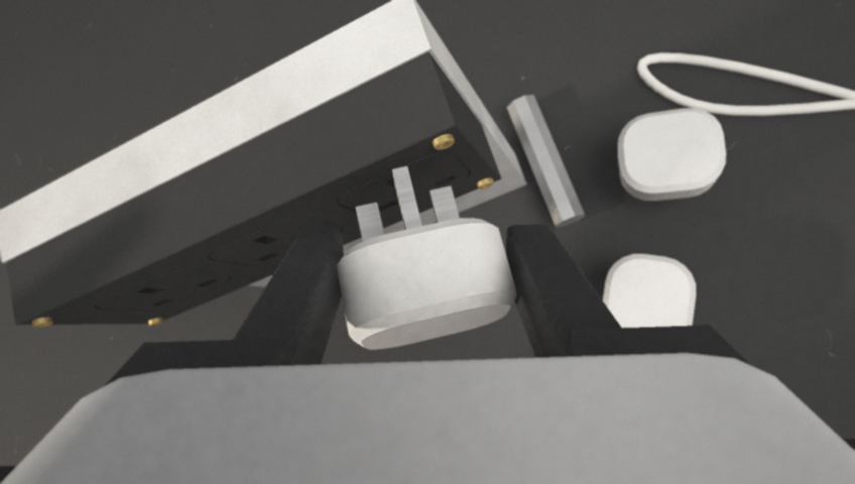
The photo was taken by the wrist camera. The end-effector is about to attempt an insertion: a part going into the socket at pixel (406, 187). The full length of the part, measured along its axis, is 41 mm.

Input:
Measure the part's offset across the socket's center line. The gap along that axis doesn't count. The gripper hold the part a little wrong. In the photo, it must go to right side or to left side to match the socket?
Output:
Right side
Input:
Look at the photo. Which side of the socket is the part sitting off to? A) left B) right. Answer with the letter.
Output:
A
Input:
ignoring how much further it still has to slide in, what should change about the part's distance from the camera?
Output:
make it farther
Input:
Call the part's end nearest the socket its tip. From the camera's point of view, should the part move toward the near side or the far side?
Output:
Toward the far side.
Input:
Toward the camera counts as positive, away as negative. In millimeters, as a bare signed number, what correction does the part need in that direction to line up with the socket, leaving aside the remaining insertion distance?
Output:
-24.6
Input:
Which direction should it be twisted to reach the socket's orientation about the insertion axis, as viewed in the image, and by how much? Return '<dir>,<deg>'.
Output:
counterclockwise,20
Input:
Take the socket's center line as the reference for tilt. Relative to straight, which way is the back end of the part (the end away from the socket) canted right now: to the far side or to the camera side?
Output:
Camera side
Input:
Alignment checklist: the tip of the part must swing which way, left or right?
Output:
left
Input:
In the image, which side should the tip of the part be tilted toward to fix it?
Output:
Left
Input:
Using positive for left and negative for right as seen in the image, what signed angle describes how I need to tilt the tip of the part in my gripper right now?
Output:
4°
